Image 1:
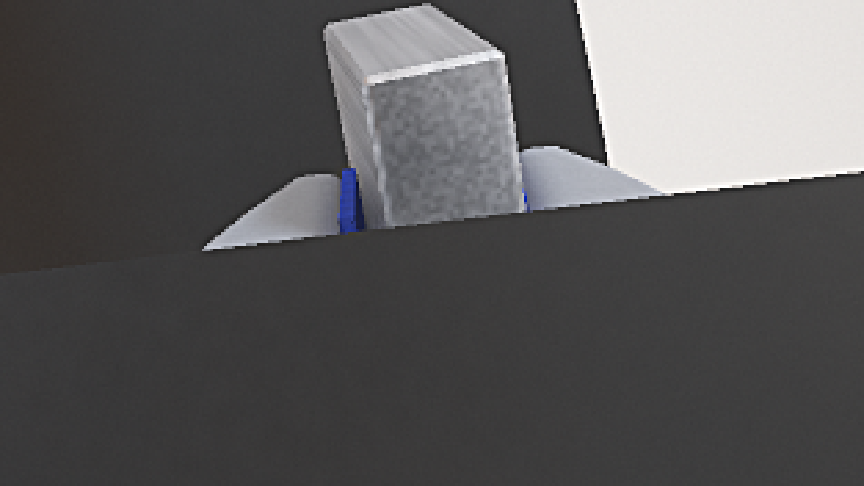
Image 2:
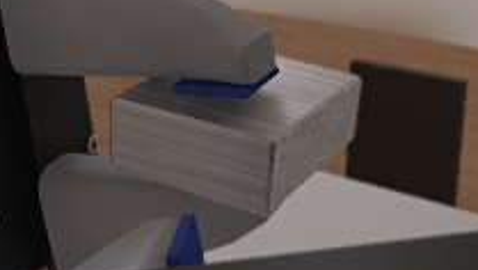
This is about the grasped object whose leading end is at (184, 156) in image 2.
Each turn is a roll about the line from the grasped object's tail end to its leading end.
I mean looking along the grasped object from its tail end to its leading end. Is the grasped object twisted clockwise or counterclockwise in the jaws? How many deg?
10° counterclockwise

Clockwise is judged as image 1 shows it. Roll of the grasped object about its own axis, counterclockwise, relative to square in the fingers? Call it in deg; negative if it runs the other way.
+10

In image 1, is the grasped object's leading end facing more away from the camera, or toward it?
away

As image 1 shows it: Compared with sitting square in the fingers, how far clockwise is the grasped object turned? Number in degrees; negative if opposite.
-10

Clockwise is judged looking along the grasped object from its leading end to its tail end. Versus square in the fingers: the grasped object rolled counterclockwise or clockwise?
clockwise
